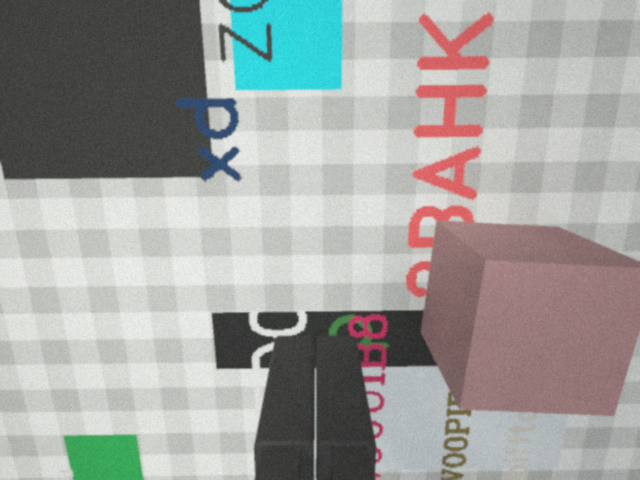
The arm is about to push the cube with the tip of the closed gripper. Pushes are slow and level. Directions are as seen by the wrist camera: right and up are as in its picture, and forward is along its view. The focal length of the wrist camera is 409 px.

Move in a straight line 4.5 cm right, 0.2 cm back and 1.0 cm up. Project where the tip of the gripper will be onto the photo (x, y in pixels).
(498, 314)

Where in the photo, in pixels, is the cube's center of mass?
(515, 307)

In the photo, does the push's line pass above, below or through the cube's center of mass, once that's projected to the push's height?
Through it

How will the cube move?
It slides along with almost no turn.

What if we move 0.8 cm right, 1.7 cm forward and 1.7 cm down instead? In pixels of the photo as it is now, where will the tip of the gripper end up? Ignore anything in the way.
(344, 392)
